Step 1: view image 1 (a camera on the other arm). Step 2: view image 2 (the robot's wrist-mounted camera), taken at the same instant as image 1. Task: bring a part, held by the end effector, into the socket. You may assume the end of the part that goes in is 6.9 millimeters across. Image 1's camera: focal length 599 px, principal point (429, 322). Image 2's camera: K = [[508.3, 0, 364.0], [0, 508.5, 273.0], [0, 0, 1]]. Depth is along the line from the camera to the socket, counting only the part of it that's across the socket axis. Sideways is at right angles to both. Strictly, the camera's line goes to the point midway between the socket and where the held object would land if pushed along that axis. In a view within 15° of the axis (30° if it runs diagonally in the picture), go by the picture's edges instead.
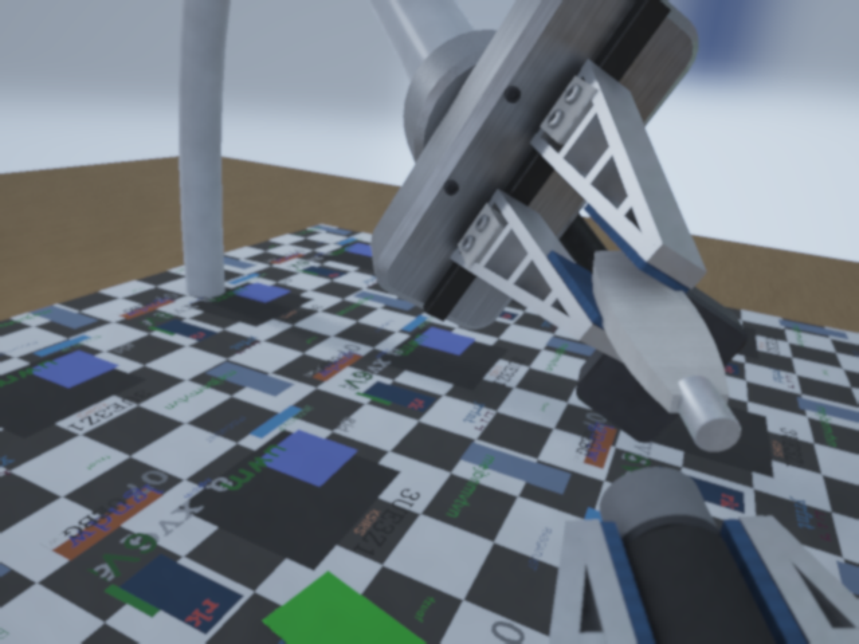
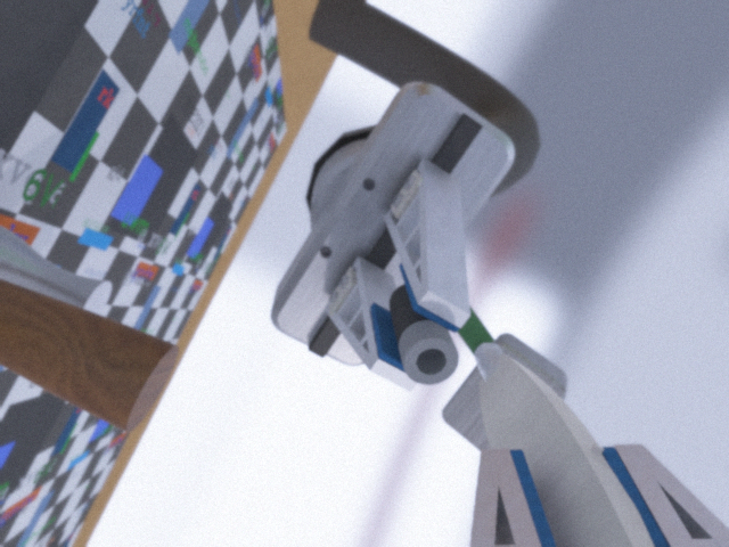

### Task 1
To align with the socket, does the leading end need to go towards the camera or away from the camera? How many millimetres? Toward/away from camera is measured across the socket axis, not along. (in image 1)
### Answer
away, 2.1 mm

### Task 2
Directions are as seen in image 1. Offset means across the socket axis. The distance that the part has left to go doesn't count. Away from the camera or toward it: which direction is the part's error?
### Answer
Toward the camera.

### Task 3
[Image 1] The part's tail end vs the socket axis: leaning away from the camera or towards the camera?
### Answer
away

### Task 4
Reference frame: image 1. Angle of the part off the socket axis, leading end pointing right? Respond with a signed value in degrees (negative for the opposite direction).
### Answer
0

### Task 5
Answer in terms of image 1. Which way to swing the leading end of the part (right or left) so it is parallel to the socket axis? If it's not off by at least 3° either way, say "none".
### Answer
none
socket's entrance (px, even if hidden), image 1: (647, 500)
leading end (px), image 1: (718, 435)
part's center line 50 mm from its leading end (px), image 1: (632, 291)
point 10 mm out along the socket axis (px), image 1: (629, 454)
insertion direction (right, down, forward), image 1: [0.00, 0.52, -0.85]
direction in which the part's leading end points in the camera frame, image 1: [-0.04, 0.48, -0.88]
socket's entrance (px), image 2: (431, 361)
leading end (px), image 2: (487, 354)
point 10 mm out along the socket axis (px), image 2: (439, 384)
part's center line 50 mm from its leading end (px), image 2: (574, 509)
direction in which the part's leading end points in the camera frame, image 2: [-0.04, -0.33, 0.94]
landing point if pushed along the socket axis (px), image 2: (481, 344)
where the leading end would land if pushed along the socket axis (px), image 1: (732, 459)
